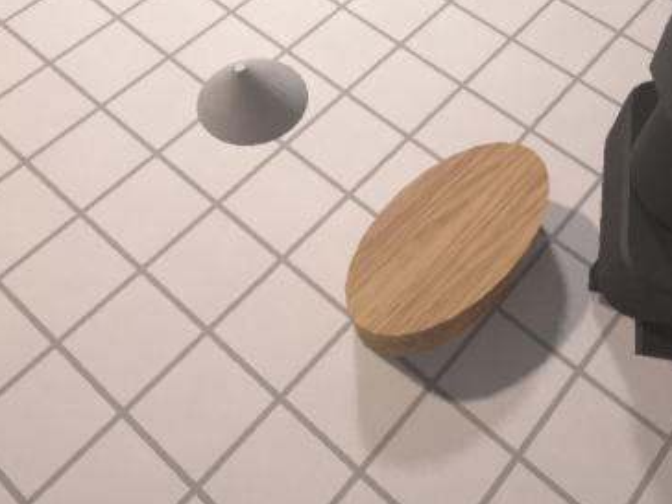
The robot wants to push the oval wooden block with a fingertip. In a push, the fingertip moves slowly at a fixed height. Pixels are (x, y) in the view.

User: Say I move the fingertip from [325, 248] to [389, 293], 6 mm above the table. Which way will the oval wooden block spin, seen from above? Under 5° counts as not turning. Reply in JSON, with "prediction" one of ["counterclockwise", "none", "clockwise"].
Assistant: {"prediction": "counterclockwise"}
